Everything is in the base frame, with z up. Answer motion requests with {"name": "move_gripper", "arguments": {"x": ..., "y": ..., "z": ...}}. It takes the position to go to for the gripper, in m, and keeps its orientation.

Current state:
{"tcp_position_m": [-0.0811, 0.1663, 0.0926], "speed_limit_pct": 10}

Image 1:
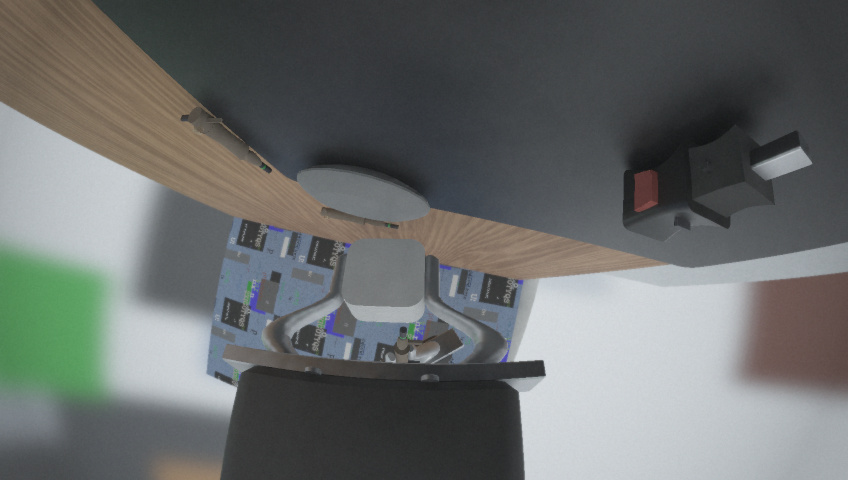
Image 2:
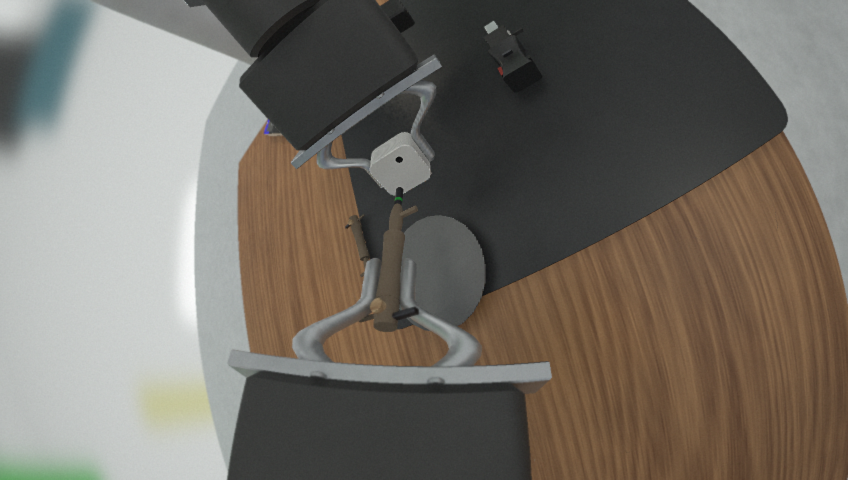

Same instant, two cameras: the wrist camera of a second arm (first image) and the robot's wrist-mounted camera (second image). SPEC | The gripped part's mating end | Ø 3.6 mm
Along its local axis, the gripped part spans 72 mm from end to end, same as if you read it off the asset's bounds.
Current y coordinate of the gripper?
0.1663
